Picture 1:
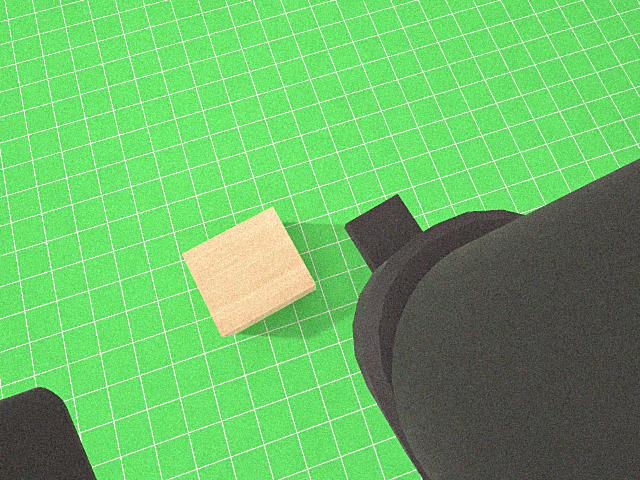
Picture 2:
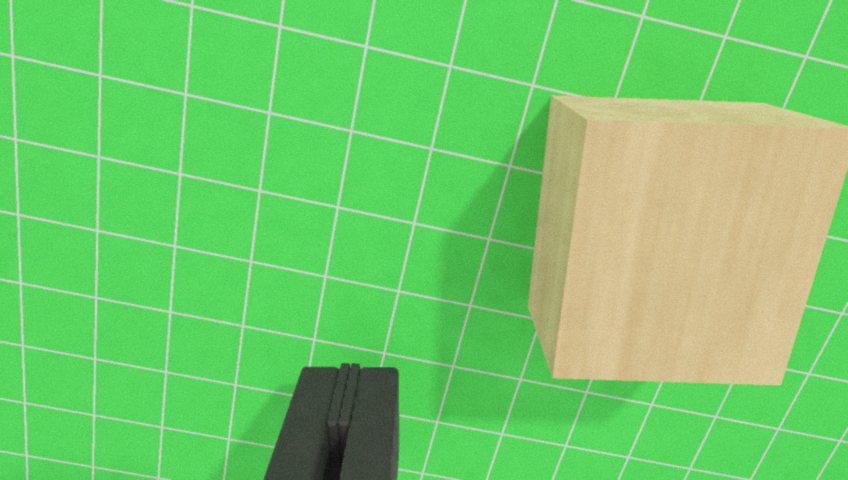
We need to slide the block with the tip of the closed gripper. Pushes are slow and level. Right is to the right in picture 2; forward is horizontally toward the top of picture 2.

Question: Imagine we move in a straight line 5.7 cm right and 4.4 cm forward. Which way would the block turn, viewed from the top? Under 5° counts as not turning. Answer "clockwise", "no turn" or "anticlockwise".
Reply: no turn

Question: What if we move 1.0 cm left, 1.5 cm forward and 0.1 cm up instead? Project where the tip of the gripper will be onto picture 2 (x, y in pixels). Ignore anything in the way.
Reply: [301, 350]

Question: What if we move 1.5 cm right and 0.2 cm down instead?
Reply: [419, 399]

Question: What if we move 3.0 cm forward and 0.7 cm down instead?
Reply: [350, 270]

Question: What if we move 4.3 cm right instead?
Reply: [544, 405]
